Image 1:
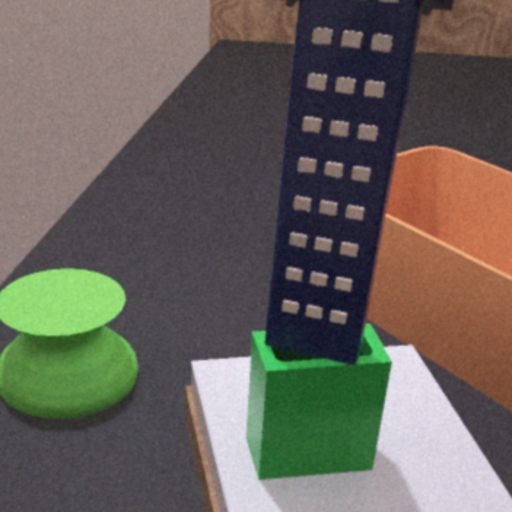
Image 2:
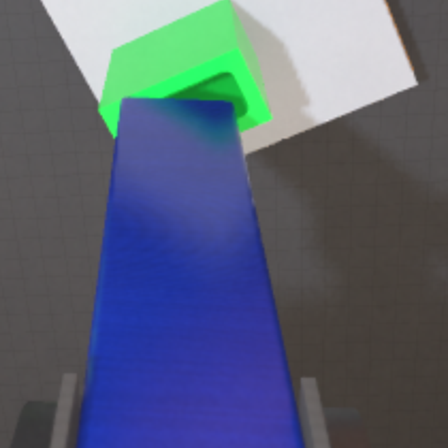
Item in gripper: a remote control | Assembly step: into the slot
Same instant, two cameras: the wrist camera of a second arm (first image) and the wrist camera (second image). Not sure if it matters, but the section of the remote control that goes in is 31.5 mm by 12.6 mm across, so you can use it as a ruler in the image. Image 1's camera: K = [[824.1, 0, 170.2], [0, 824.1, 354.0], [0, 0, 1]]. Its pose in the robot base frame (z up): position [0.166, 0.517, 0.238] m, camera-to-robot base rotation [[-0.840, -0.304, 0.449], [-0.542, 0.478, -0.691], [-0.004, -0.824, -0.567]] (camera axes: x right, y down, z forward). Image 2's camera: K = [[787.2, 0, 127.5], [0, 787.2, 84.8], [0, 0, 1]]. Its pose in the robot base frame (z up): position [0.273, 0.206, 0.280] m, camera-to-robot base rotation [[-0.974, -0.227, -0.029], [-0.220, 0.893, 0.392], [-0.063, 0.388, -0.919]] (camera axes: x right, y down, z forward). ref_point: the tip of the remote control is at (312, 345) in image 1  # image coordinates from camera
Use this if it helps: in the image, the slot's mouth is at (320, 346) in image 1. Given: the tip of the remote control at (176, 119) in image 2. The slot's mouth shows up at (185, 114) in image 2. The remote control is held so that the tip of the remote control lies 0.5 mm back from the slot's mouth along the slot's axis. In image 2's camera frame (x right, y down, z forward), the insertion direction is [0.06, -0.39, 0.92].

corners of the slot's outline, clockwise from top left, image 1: (266, 338), (361, 331), (375, 355), (276, 362)
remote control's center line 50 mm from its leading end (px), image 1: (332, 209)
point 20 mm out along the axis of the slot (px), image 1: (326, 295)
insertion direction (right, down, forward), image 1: [0.00, 0.82, 0.57]
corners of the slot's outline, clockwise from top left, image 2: (119, 116), (230, 67), (252, 112), (142, 158)
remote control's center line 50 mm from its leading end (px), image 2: (179, 214)
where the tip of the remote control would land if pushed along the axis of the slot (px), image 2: (176, 118)
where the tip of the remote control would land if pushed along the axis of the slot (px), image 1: (312, 347)
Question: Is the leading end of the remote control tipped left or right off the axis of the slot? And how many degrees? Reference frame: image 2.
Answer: left, 1.2°
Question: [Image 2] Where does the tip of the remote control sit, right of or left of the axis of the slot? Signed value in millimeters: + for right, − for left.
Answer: -2.4
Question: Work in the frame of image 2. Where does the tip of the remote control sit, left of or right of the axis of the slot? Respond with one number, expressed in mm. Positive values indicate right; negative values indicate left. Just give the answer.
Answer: -2.4
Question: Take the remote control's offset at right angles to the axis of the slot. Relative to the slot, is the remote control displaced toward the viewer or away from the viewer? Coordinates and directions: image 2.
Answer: Away from the viewer
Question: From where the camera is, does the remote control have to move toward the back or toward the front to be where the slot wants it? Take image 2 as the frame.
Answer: front
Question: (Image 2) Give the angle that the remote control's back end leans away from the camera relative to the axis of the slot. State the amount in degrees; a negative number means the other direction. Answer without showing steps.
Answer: -0.7
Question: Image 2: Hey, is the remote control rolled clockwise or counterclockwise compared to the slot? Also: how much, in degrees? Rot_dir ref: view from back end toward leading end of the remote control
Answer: clockwise, 28.6°
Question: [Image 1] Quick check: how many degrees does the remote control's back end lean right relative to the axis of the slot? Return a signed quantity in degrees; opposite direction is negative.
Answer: 1.3
